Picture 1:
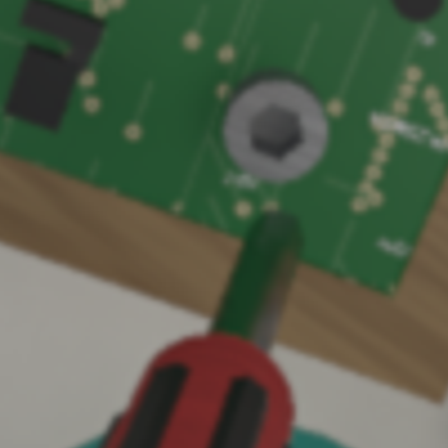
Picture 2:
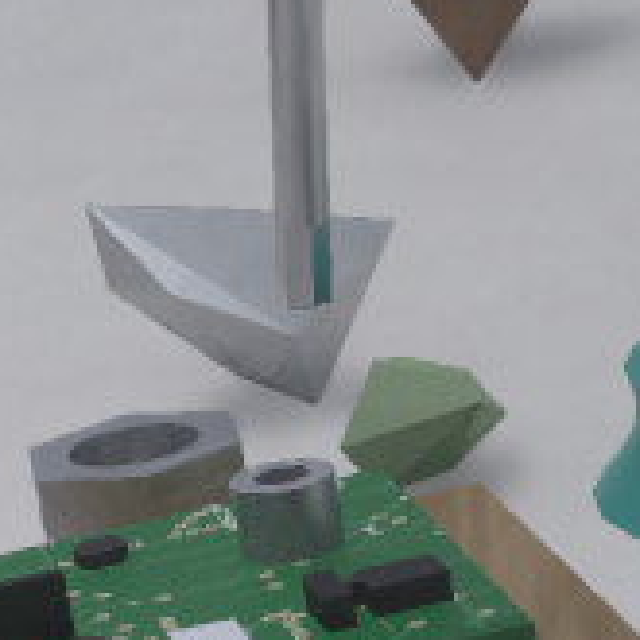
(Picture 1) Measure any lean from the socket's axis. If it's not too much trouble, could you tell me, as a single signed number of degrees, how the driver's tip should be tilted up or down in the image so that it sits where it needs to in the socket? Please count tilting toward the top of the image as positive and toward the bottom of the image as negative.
-4°
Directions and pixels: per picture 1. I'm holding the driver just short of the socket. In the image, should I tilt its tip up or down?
Down
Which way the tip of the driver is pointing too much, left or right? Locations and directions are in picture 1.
It points too much to the right.
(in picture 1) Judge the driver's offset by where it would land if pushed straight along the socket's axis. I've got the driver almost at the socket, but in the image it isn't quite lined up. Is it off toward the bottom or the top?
bottom
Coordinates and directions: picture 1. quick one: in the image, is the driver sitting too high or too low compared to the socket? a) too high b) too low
b
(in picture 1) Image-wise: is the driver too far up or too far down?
Too far down
